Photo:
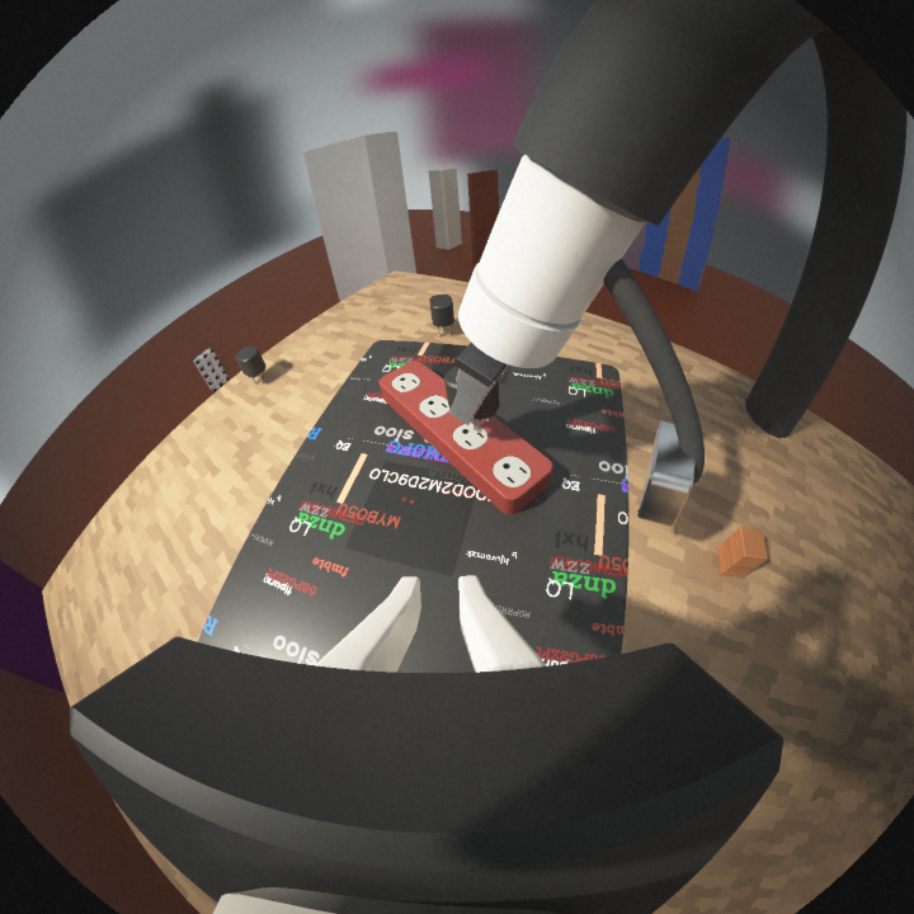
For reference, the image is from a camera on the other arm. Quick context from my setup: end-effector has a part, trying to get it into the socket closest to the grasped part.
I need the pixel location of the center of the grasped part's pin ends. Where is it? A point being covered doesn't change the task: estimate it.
[475, 423]
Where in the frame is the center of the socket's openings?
[470, 435]
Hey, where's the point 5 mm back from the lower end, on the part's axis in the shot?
[475, 418]
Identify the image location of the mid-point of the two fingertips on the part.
[471, 403]
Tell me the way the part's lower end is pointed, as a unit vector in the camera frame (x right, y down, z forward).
[0.11, 0.62, 0.77]
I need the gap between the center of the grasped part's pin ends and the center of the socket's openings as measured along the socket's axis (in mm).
10.8
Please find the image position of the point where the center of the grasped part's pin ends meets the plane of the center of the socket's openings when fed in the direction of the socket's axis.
[476, 432]
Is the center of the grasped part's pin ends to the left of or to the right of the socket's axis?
Right
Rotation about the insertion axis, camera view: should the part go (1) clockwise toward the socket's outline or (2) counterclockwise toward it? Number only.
1
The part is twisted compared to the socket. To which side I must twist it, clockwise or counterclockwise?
Clockwise
